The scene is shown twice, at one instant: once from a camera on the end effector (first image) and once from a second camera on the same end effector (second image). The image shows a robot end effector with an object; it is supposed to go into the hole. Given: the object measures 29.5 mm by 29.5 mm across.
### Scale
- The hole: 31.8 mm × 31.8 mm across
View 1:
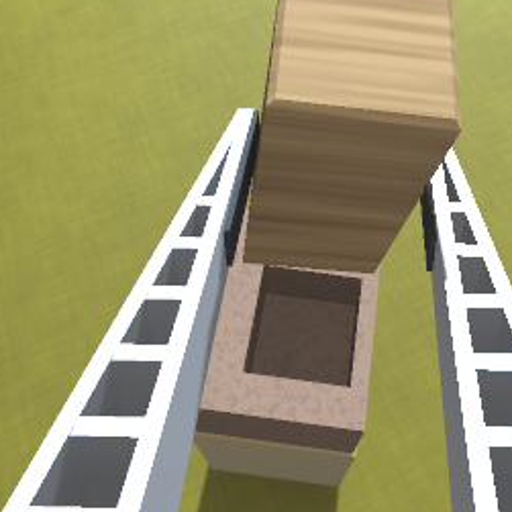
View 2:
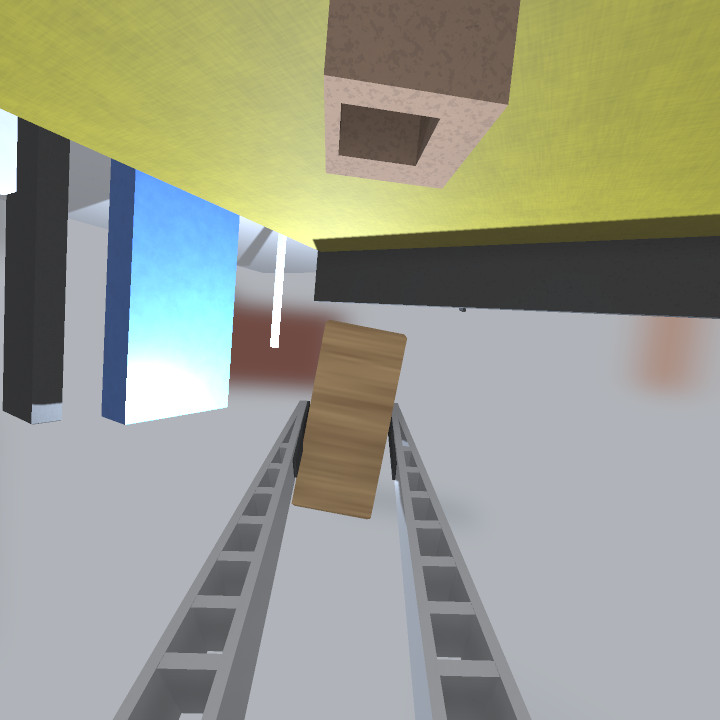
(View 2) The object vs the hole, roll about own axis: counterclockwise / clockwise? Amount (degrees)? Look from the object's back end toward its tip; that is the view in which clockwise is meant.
counterclockwise, 5°
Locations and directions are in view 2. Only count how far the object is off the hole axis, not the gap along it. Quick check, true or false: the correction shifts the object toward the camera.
True
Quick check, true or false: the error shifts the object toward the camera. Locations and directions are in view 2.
False
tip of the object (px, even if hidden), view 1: (312, 207)
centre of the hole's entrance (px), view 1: (305, 323)
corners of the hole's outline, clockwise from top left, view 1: (263, 264), (362, 278), (350, 387), (242, 372)
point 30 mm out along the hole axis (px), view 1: (307, 292)
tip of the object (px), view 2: (366, 328)
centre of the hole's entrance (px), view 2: (383, 138)
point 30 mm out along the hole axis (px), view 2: (375, 223)
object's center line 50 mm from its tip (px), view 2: (342, 449)
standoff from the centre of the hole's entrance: 68.2 mm
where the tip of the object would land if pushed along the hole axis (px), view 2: (382, 150)
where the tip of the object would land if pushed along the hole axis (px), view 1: (306, 297)
